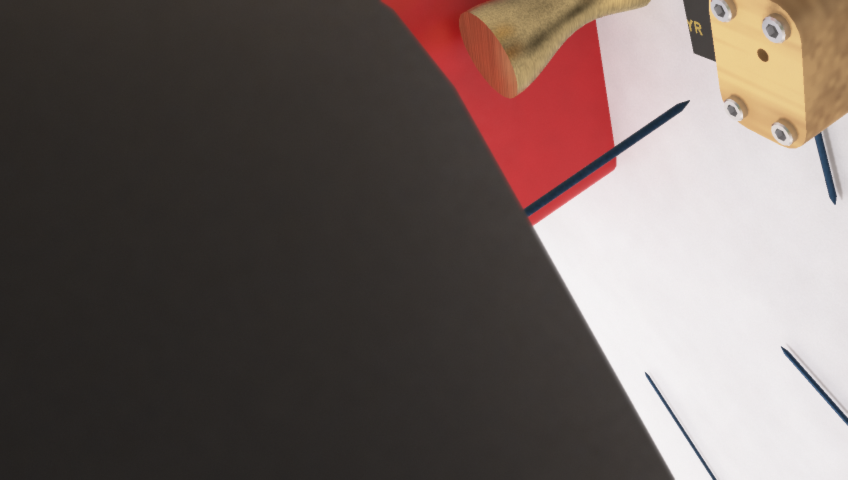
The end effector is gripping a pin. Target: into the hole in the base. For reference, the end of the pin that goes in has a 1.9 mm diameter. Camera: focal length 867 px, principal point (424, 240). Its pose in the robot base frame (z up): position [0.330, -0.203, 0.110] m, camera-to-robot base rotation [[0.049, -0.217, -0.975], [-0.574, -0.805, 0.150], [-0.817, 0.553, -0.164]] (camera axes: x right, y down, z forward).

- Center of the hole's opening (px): (762, 55)
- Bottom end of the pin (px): (689, 100)
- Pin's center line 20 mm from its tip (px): (615, 151)
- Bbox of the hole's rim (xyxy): [757, 48, 768, 61]
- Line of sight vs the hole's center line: 57°
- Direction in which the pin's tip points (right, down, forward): [0.82, -0.55, 0.16]
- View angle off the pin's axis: 62°
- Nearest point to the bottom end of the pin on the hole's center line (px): (697, 100)
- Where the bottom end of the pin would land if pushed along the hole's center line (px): (754, 56)

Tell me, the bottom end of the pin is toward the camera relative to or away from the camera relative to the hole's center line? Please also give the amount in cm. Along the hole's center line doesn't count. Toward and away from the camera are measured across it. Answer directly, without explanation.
0.3 cm away

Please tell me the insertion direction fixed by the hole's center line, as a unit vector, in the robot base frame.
[0.00, 0.00, -1.00]

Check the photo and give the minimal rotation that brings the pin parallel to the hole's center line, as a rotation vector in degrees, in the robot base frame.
[0, 0, 0]

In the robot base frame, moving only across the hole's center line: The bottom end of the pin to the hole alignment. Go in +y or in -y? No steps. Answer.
-y

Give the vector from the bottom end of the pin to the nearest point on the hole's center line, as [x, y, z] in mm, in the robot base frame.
[2.6, -1.2, 0.0]

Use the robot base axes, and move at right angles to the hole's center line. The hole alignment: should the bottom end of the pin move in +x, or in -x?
+x
